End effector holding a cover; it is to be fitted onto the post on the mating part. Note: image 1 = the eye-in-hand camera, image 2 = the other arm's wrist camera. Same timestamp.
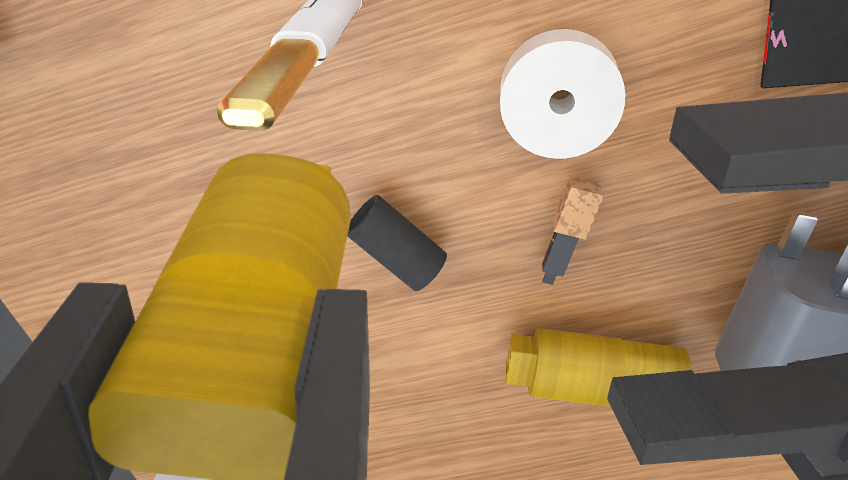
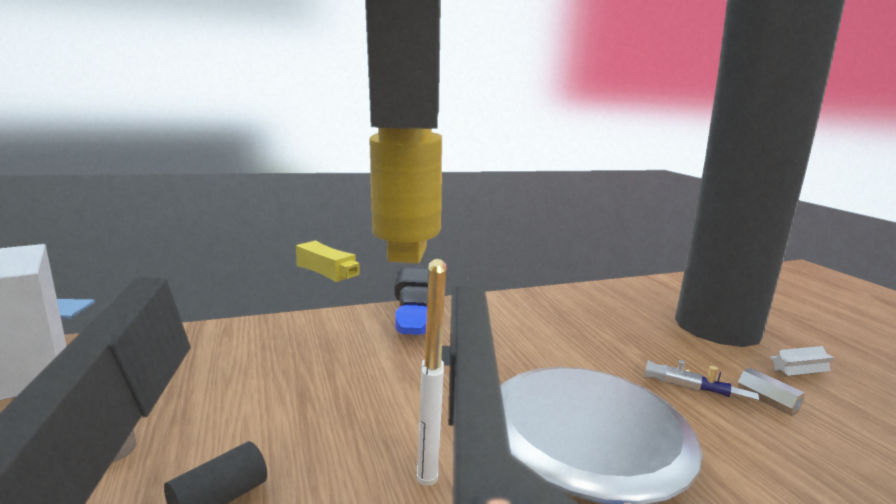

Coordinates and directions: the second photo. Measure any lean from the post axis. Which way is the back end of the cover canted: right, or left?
It's canted left.
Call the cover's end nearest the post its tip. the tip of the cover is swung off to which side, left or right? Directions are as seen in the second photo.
right
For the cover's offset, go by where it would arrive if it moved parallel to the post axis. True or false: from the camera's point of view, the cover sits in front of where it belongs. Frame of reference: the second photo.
True
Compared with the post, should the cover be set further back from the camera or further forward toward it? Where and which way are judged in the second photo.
Further back
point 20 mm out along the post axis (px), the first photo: [206, 162]
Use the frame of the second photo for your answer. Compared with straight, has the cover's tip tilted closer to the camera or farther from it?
Farther from the camera.
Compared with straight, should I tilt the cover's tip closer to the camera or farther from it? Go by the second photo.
Closer to the camera.
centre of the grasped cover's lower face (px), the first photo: [288, 184]
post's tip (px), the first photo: [243, 117]
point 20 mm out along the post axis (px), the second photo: [440, 209]
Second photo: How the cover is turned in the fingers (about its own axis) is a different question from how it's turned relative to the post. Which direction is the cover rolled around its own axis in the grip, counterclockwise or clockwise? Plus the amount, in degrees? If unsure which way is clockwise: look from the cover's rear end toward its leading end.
clockwise, 7.4 degrees
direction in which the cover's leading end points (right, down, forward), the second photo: [-0.02, 0.92, 0.39]
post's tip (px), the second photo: [437, 262]
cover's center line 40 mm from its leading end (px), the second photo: [406, 136]
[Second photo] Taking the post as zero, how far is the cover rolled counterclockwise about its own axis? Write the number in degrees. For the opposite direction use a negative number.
-7.4
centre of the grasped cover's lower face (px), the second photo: [407, 253]
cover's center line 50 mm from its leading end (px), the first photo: [223, 365]
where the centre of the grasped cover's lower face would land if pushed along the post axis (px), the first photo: [296, 170]
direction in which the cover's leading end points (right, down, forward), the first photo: [0.02, -0.55, 0.83]
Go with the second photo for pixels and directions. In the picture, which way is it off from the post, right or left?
left
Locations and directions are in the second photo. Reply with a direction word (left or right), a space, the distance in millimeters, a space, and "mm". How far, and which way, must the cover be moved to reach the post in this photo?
right 11 mm
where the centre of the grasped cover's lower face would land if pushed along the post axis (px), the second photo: [407, 270]
